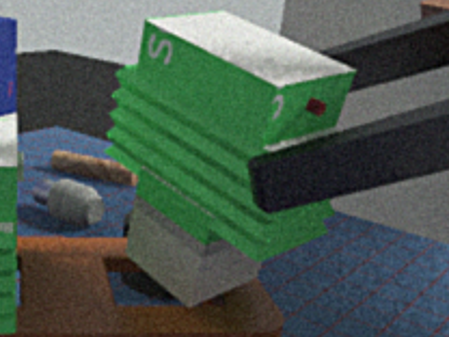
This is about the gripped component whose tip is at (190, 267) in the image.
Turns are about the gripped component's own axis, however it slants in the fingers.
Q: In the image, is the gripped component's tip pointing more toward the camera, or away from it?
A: away
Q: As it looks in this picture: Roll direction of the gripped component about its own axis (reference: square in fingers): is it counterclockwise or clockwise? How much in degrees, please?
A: 32° counterclockwise
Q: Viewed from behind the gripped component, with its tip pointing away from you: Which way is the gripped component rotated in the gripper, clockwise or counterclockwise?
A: counterclockwise
